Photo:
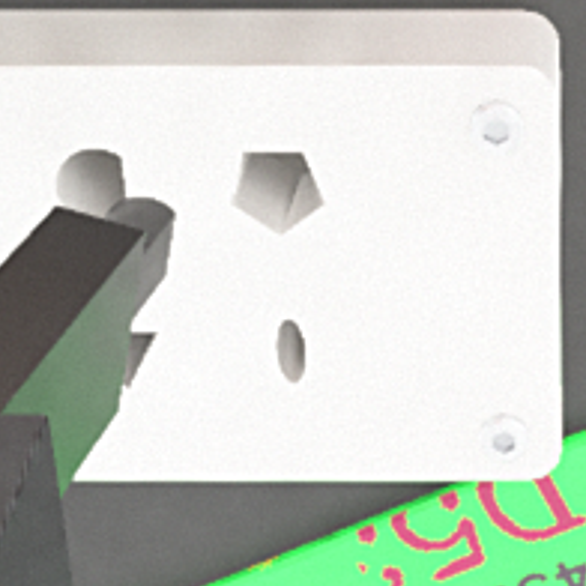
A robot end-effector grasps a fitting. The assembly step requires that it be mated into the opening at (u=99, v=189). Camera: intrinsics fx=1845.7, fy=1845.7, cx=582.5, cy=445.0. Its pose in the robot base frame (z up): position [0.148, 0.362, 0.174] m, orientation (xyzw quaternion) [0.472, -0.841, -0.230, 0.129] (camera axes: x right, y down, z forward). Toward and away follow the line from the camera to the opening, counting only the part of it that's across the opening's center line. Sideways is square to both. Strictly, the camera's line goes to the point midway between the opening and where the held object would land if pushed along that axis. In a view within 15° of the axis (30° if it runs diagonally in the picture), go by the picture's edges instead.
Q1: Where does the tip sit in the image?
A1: [148, 235]

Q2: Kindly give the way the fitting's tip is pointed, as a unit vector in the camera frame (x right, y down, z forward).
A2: [0.13, -0.51, 0.85]

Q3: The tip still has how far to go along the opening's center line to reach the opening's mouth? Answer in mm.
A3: 11 mm

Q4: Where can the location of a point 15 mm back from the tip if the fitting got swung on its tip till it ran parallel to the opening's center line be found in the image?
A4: [110, 312]

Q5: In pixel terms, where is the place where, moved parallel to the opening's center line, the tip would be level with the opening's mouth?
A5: [173, 184]

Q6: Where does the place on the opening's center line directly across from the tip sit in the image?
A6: [70, 240]

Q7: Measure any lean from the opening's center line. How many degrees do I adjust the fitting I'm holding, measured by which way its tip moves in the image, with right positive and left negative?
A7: -6°

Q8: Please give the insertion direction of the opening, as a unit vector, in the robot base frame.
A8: [0.00, 0.00, -1.00]

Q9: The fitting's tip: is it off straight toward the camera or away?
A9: Toward, by 4°.

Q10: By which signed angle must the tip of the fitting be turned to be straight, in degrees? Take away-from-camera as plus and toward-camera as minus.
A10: +4°

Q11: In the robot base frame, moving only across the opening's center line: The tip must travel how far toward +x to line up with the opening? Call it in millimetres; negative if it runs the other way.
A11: +3

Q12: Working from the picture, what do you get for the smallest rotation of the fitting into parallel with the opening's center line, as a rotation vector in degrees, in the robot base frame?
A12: [6, -4, 0]

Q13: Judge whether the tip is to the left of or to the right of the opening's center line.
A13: right

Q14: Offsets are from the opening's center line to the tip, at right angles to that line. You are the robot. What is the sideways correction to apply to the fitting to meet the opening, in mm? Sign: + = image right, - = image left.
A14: -6 mm

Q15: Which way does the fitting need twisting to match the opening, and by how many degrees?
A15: Counterclockwise, 15°

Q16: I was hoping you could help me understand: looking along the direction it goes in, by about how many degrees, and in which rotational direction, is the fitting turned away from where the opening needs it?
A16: 15° clockwise

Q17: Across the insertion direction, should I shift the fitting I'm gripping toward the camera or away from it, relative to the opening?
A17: I should shift it away from the camera.

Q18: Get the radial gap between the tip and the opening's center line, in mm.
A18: 7
